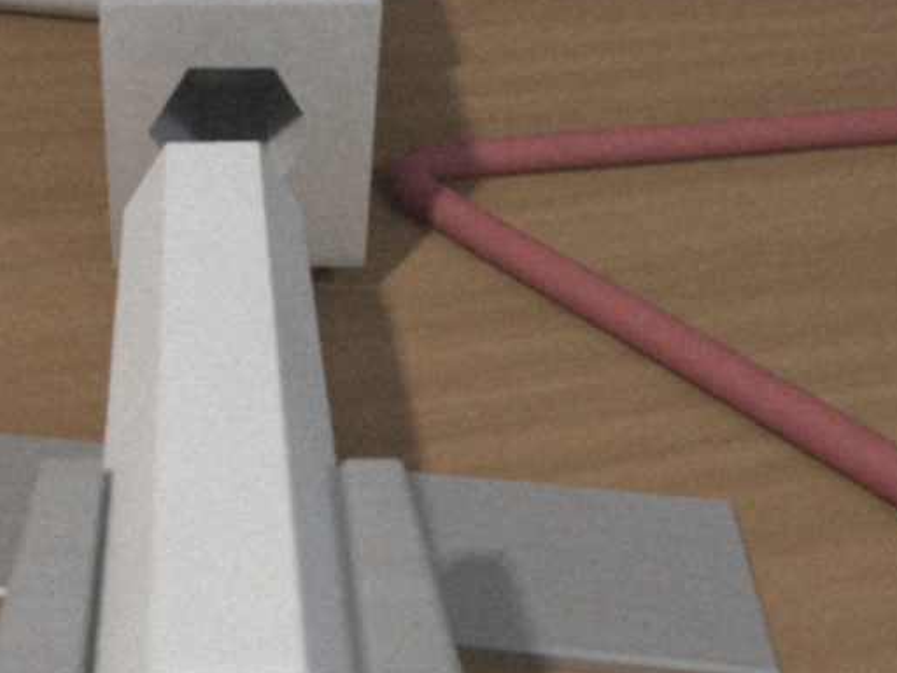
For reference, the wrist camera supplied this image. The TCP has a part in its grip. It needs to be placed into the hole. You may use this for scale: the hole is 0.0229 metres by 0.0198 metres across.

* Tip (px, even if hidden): (212, 206)
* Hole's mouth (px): (231, 131)
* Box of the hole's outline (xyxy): [152, 67, 309, 193]
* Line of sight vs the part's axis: 32.9°
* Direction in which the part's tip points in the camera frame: [-0.02, -0.49, 0.87]
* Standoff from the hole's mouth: 22.2 mm
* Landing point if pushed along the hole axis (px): (213, 117)
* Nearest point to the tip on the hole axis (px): (233, 221)
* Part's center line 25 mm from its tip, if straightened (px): (212, 336)
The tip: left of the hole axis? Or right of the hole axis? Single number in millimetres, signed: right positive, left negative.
-2.5
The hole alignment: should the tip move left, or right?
Right
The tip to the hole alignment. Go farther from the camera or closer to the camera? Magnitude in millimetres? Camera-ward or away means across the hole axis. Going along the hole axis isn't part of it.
2.3 mm farther
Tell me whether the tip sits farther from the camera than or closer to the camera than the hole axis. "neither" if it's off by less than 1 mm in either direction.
Closer
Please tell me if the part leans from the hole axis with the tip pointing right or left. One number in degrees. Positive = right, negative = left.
-1.0
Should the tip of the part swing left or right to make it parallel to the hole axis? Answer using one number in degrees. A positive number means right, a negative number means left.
1.0
